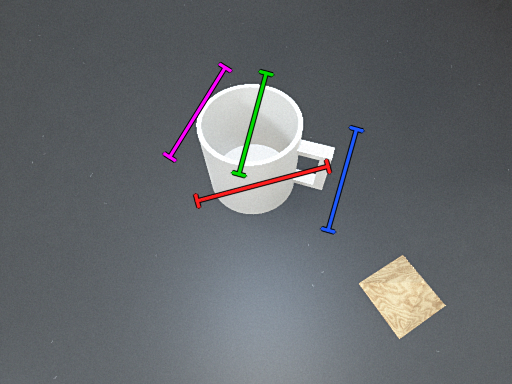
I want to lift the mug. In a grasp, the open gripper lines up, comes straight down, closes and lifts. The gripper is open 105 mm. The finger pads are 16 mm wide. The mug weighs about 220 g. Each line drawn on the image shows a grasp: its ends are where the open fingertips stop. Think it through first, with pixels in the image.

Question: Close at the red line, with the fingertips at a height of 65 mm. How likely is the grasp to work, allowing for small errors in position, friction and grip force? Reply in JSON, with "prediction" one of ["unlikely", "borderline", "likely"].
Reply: Open fingertips: (197, 200) and (327, 166)
Way in: a finger hits the mug at (329, 155).
Answer: {"prediction": "unlikely"}
